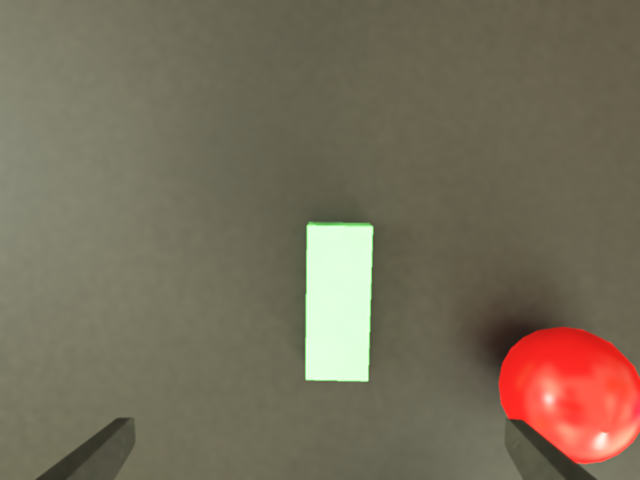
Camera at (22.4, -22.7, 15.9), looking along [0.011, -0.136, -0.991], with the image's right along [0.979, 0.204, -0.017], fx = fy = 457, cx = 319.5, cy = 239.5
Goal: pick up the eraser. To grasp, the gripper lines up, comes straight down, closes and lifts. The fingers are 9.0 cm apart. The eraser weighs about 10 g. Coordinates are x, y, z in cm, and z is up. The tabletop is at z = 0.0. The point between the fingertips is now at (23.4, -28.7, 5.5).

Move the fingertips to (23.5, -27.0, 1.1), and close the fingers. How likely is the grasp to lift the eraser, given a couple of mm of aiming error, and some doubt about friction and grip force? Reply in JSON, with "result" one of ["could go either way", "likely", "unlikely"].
{"result": "could go either way"}
